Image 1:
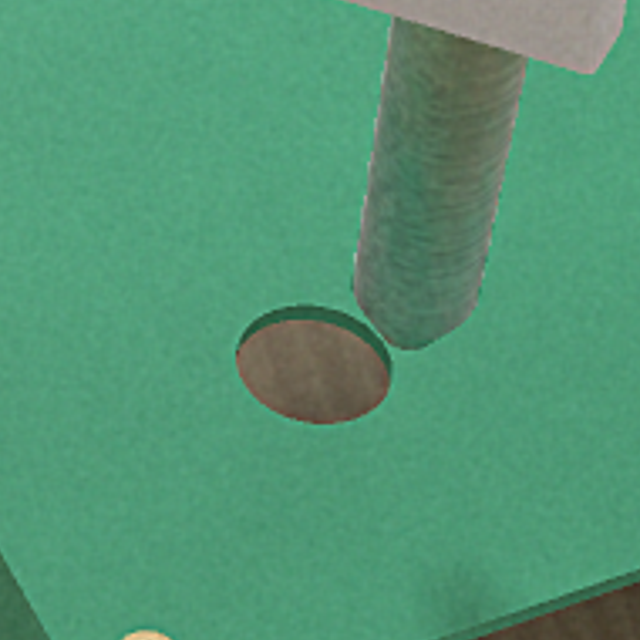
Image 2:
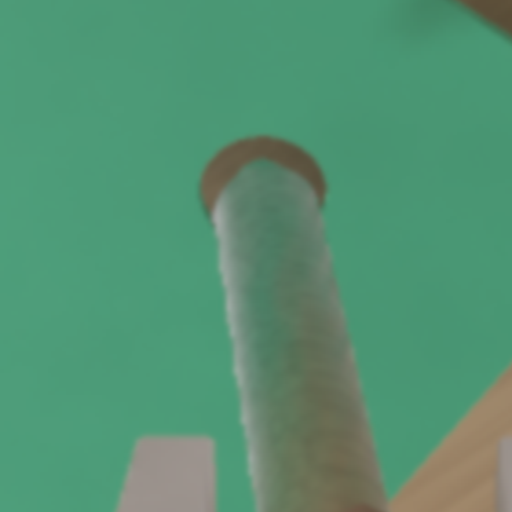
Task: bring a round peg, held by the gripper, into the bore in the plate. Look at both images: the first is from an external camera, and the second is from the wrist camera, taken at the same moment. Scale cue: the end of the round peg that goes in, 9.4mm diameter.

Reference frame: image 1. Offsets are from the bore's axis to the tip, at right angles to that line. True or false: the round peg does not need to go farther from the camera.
False
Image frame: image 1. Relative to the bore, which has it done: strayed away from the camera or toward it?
toward
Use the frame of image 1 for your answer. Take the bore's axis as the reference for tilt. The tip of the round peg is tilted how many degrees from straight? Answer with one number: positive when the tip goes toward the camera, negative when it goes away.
-8°
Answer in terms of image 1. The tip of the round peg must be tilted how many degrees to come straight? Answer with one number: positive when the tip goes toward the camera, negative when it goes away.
+8°
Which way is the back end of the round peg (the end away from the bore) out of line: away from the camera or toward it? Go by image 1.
Toward it
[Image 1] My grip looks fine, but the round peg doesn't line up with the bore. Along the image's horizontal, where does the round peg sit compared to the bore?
To the right of it.
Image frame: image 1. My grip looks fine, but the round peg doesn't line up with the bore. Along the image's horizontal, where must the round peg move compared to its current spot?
To the left of it.
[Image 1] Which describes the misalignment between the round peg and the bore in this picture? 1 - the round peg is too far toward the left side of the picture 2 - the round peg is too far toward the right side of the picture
2
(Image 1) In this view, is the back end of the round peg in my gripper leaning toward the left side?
Yes
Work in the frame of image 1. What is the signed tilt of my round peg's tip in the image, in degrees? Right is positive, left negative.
2°
